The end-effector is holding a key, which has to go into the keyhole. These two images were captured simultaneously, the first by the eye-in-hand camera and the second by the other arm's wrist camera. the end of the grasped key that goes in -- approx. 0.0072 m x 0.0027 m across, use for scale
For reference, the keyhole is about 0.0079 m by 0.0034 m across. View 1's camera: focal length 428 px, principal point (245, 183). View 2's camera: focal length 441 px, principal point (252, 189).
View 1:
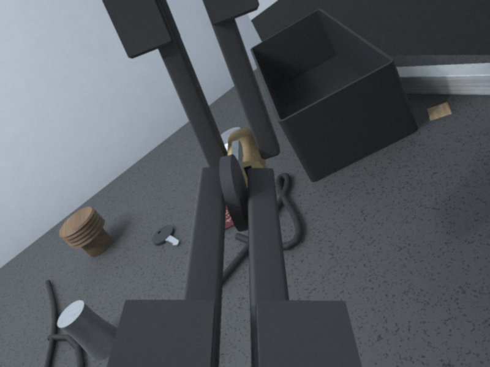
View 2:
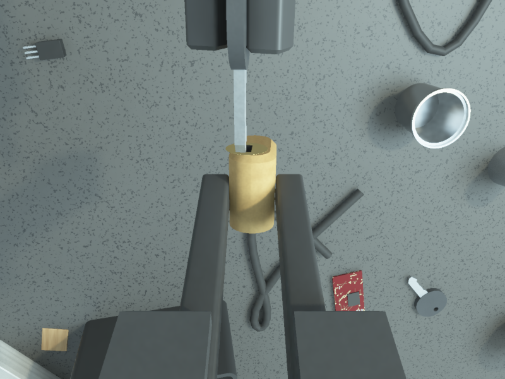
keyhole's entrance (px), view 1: (249, 173)
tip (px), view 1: (238, 145)
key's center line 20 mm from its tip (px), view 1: (237, 170)
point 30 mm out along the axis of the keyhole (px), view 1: (252, 220)
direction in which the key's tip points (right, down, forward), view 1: [0.00, -0.53, 0.85]
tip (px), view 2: (240, 150)
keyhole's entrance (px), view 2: (246, 148)
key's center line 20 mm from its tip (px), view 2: (240, 76)
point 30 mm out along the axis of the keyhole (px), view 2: (247, 48)
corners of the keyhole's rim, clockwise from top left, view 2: (242, 144), (252, 145), (251, 152), (240, 152)
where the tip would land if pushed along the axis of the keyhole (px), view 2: (240, 166)
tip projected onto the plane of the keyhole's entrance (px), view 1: (238, 139)
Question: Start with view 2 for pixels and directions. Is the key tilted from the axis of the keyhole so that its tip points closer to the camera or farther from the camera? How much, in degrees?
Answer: 5° farther
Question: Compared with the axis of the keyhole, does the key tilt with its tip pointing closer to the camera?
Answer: no
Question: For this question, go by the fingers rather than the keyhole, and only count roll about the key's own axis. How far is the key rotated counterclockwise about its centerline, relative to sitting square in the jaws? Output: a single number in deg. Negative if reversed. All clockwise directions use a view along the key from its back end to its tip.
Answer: 18
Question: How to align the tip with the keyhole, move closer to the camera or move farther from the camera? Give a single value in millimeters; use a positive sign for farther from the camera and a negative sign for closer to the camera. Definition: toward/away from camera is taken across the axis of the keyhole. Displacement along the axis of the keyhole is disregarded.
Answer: 17
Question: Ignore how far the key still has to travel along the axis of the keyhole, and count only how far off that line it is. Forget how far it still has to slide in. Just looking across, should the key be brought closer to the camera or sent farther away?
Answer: farther away
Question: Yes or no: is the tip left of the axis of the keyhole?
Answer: yes
